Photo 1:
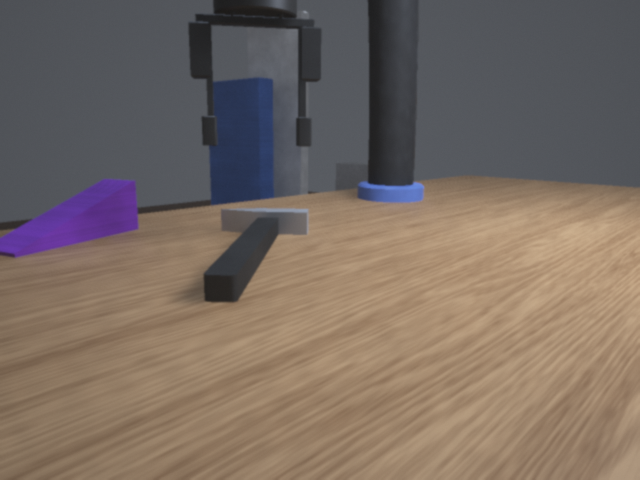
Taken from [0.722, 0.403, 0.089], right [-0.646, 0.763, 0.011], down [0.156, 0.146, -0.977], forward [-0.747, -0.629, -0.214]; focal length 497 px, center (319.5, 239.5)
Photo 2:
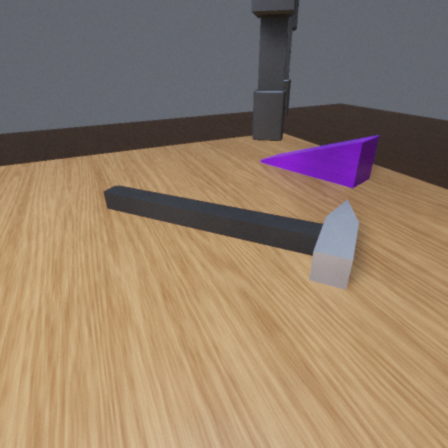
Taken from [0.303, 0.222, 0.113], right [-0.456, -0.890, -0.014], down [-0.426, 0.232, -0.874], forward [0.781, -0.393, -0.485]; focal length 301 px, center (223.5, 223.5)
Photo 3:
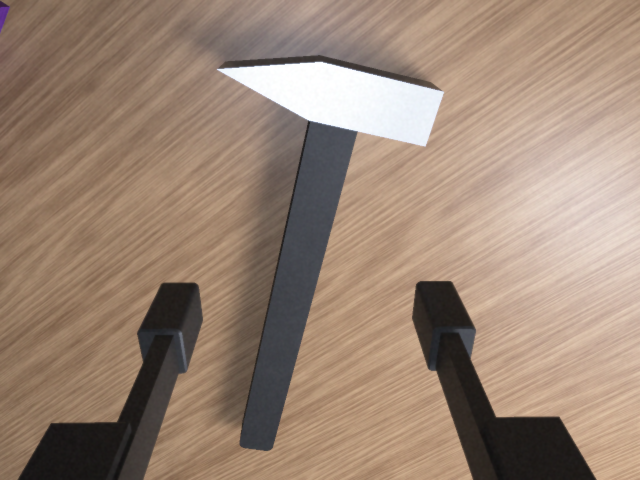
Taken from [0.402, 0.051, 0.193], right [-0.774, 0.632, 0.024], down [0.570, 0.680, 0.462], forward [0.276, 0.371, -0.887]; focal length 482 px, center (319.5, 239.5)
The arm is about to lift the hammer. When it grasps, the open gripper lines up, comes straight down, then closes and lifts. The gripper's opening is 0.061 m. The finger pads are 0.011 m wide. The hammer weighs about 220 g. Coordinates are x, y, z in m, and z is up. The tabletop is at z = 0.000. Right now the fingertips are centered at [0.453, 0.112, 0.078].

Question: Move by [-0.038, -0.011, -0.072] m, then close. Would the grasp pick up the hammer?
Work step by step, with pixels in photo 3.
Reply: Open fingertips: [285, 125] and [441, 125]
Their height above the table: 0.006 m
Way in: clear.
The fingers overlap it by 0.014 m from their tips.
Width at the pads: 0.046 m
Once gripped, the pads press on it about 15° from head-on.
Weight: about 220 g
Center of mass: [338, 128], 0.010 m horizontally from the middle of where it's gripped
The pads can hold that.
Answer: Yes
